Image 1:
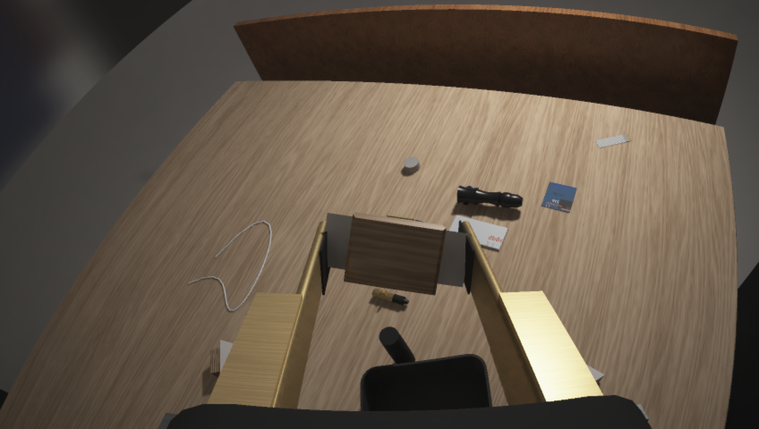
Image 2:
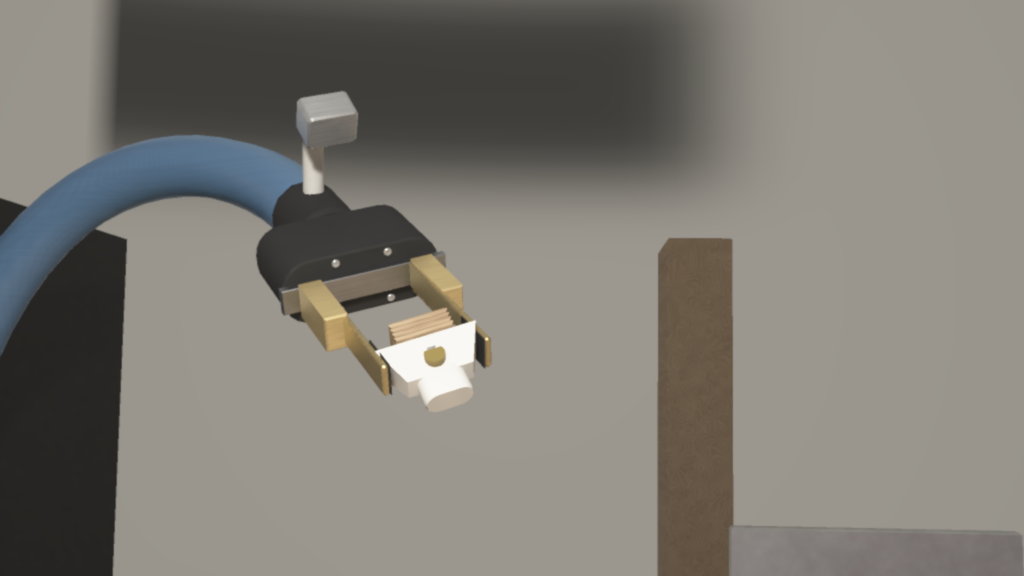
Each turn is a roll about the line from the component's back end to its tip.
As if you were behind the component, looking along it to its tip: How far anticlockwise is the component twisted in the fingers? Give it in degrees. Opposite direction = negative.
-8

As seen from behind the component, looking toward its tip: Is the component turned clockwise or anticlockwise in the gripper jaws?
Clockwise
